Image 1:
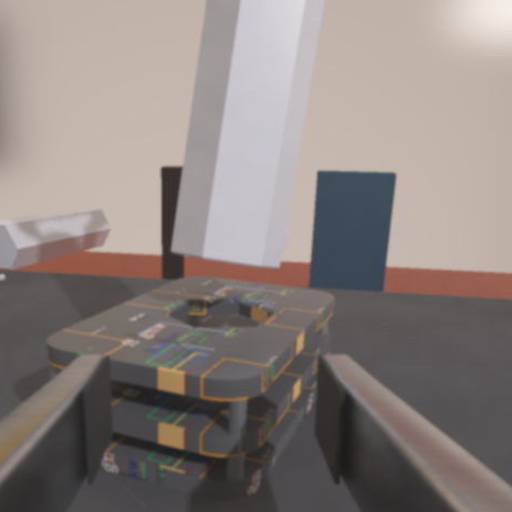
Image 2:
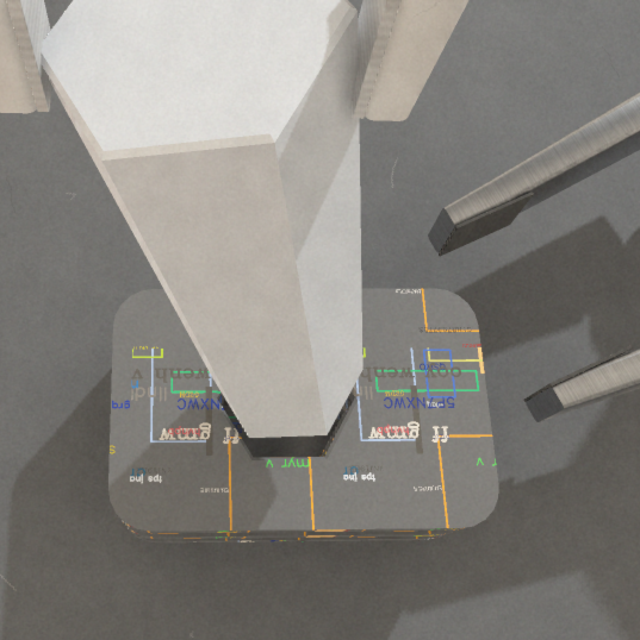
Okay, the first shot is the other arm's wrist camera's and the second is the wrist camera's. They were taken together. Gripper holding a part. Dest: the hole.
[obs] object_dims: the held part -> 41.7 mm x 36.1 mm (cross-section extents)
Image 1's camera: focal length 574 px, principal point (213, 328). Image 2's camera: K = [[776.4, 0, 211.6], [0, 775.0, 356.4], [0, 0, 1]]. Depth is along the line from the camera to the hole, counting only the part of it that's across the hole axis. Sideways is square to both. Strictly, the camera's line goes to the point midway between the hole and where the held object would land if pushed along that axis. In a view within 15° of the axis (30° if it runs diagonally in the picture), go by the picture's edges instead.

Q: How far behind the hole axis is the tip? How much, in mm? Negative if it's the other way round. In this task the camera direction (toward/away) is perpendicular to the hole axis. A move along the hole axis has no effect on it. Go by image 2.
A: 0.1
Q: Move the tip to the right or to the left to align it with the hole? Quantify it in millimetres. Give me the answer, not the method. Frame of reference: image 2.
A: right, 2.5 mm
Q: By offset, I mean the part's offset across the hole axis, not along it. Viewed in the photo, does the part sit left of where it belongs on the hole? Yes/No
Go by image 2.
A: Yes
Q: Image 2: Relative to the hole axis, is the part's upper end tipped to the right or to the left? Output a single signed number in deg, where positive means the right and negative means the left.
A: -12
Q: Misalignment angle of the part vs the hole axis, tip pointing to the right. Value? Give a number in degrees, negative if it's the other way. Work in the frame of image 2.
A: 12
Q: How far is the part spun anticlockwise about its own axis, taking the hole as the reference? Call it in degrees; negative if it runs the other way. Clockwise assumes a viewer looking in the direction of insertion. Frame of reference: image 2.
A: -1
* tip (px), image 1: (225, 261)
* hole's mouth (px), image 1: (219, 312)
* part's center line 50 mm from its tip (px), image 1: (246, 124)
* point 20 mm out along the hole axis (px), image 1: (220, 260)
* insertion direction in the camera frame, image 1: [-0.02, 0.95, 0.31]
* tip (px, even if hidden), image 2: (286, 374)
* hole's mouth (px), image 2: (286, 397)
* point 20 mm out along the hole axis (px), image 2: (294, 377)
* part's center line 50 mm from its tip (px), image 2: (264, 297)
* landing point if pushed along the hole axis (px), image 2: (279, 393)
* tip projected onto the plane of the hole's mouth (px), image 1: (224, 311)
